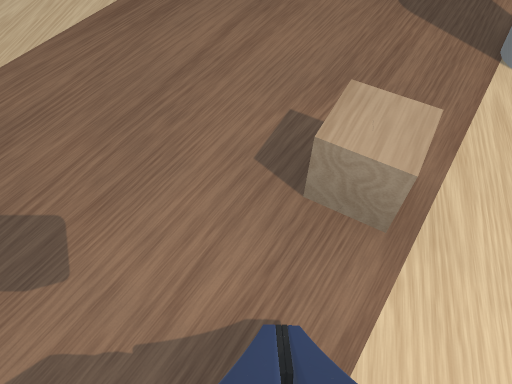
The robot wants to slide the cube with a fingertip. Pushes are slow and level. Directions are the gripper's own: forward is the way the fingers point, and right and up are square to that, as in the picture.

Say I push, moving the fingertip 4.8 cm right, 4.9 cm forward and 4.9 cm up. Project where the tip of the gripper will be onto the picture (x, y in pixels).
(376, 197)

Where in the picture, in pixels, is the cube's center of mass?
(368, 156)

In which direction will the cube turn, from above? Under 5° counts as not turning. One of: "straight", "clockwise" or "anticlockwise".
anticlockwise

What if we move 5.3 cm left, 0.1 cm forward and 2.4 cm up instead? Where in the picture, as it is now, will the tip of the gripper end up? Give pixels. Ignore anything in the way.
(146, 273)
